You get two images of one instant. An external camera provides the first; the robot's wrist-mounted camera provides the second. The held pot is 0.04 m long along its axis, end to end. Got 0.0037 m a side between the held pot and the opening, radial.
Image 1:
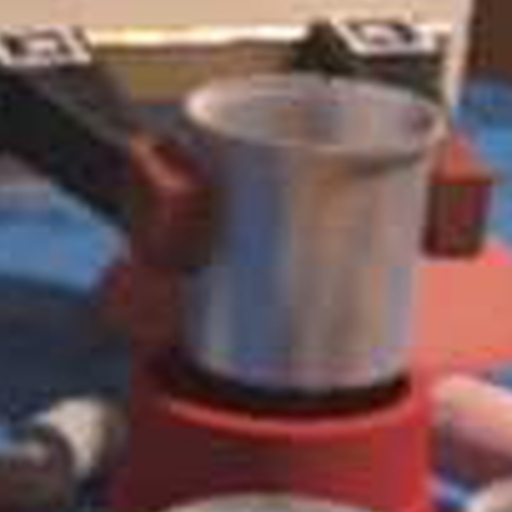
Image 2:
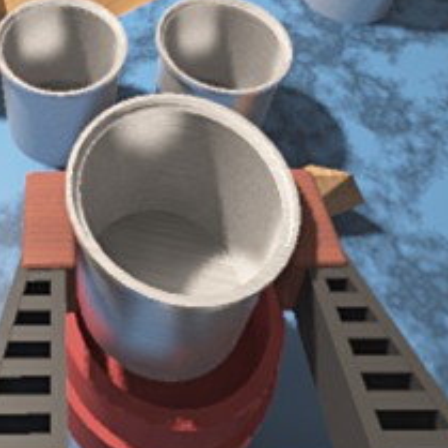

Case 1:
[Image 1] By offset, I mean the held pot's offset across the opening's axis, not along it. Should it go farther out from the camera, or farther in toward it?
Farther in toward the camera, 1.1 mm.
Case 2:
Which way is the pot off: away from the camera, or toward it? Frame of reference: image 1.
away
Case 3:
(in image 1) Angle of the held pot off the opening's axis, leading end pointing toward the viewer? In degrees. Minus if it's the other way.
0
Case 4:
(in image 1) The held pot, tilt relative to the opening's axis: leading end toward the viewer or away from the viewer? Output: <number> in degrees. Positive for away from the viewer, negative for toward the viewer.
0
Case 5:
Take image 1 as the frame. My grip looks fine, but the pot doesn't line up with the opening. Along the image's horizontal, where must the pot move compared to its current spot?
To the left of it.
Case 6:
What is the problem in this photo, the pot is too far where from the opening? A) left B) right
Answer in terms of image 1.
B
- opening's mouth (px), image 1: [278, 377]
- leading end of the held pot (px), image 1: [294, 350]
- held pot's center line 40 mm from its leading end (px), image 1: [314, 114]
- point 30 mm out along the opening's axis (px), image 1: [292, 202]
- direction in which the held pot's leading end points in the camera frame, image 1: [-0.04, 0.89, 0.45]
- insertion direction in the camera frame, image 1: [-0.03, 0.89, 0.45]
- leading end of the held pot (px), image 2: [160, 286]
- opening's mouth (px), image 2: [169, 294]
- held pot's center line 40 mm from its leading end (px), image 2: [180, 186]
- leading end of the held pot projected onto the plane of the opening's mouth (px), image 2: [158, 295]
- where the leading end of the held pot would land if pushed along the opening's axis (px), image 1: [292, 376]
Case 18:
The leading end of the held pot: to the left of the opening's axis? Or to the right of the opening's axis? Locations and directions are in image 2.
left
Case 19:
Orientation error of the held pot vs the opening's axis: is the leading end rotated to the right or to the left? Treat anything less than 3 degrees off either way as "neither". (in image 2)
neither
